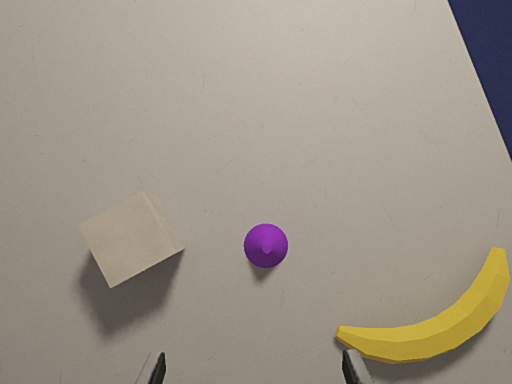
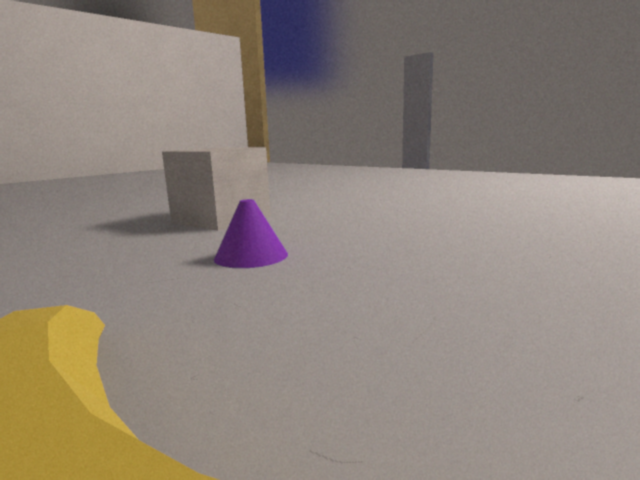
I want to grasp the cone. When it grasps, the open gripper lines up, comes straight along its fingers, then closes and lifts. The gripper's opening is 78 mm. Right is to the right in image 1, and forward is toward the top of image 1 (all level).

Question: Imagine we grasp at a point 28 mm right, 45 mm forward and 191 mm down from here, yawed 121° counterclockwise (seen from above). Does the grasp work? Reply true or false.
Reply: false
